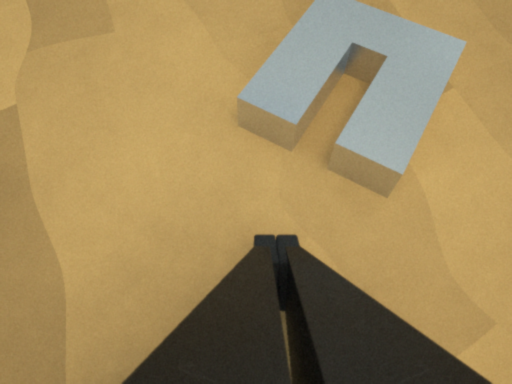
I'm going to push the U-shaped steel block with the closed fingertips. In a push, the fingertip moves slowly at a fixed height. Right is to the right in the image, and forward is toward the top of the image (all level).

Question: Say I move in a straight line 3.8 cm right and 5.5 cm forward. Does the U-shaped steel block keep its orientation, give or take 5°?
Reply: No.
